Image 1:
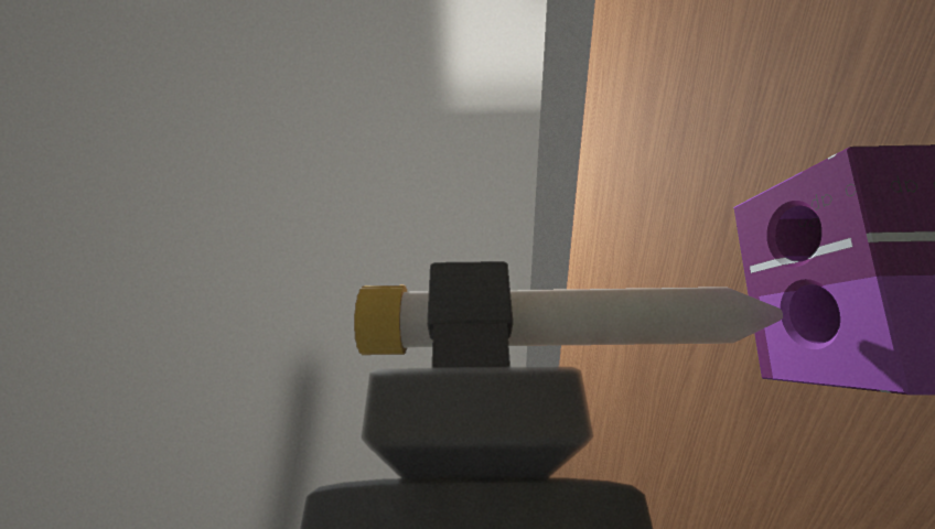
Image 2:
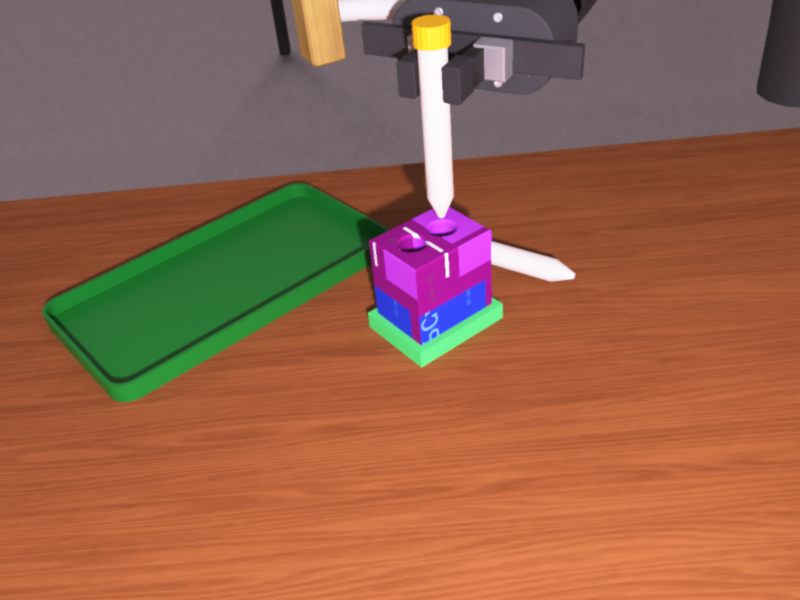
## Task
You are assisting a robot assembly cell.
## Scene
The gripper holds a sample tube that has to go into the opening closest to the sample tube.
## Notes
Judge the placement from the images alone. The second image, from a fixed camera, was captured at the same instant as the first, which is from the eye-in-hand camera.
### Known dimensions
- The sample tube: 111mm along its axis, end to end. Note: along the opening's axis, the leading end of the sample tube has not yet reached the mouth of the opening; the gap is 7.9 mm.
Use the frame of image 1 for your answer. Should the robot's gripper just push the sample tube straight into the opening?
Yes. It's lined up and straight, so push it straight in.
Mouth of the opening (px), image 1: (807, 313)
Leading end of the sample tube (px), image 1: (777, 314)
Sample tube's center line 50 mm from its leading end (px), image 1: (588, 316)
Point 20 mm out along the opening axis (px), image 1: (731, 314)
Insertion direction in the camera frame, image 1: [1.00, -0.02, -0.02]
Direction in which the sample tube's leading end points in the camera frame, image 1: [1.00, -0.02, -0.02]
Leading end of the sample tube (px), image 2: (441, 216)
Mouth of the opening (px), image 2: (442, 227)
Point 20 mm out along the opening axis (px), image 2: (440, 197)
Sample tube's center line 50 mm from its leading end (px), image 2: (437, 136)
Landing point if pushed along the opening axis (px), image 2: (442, 227)
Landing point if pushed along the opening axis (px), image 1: (807, 313)

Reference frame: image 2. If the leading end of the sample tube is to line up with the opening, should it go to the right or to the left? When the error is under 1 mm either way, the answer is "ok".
ok
